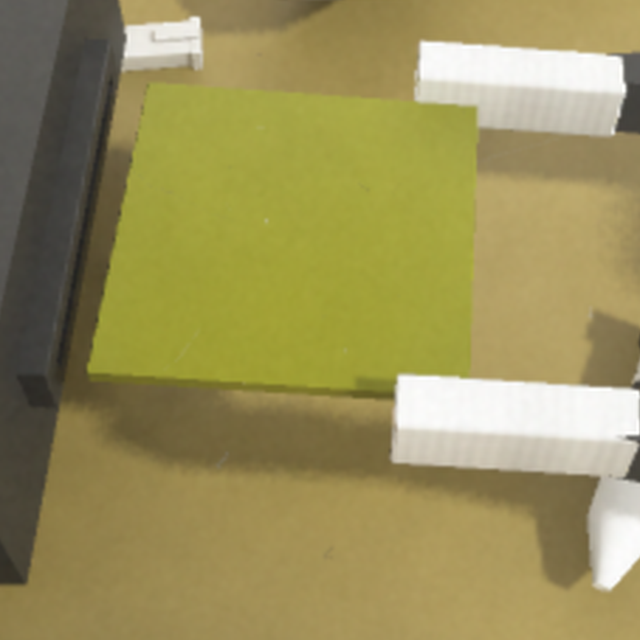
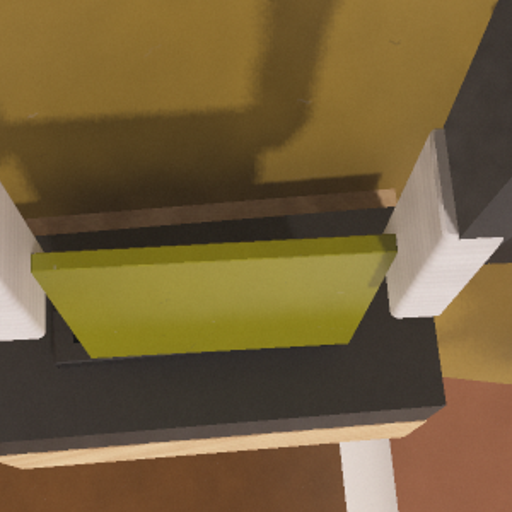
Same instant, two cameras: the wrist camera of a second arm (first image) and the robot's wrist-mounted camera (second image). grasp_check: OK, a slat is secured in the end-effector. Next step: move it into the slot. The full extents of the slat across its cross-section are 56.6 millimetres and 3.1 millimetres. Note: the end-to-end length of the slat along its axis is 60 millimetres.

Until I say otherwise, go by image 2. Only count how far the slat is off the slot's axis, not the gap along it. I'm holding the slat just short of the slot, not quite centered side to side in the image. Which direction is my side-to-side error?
Rightward.
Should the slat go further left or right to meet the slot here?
left
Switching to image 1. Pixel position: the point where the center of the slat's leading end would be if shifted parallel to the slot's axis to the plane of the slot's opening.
(76, 220)
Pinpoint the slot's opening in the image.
(87, 212)
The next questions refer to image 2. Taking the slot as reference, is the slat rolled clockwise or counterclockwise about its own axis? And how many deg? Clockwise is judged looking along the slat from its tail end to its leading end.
Clockwise, 1 deg
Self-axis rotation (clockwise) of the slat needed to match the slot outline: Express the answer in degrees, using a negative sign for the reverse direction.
-1
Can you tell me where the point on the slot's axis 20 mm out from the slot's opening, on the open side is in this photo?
(189, 302)
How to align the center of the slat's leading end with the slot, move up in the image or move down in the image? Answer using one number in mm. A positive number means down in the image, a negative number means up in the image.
-6.2
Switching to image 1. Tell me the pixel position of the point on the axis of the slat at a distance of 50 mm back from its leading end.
(414, 241)
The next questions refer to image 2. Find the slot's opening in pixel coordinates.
(196, 324)
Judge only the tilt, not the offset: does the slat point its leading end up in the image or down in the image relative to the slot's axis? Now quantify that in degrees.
Down, 1 deg
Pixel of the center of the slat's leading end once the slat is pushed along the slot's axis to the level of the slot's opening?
(221, 351)
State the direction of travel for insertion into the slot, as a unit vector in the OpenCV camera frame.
[0.02, 0.26, 0.97]
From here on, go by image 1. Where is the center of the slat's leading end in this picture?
(120, 221)
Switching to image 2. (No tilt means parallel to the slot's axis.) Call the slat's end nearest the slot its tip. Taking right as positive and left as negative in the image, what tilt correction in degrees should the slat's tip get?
2°
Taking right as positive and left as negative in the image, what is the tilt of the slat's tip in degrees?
-2°
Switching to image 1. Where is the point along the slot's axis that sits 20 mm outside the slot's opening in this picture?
(202, 216)
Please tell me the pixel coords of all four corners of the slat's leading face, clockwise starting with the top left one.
(147, 82), (149, 92), (88, 380), (86, 372)
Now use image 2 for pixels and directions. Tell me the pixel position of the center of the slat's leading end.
(220, 344)
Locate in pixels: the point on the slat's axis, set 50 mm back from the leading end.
(216, 272)
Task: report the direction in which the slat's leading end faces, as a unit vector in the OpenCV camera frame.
[-0.01, 0.28, 0.96]
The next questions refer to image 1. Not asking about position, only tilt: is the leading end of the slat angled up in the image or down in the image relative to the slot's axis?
Up
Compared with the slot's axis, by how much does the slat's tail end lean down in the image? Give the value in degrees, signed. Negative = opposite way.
2
